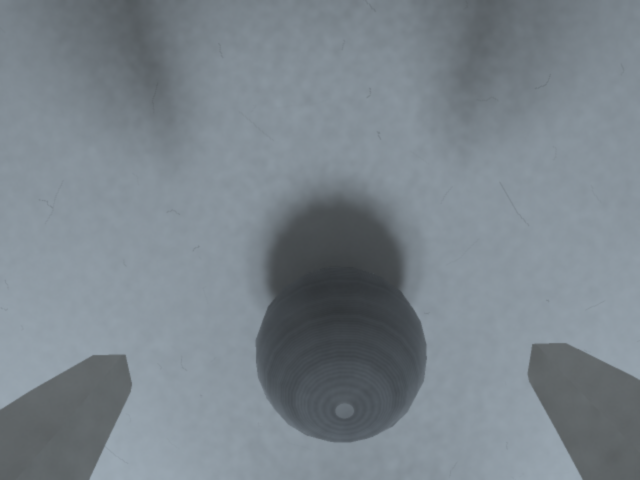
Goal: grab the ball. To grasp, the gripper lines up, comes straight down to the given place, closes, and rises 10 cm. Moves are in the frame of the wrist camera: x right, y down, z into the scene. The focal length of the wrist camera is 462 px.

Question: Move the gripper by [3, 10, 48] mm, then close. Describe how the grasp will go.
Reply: It's held firmly, and lifts cleanly.
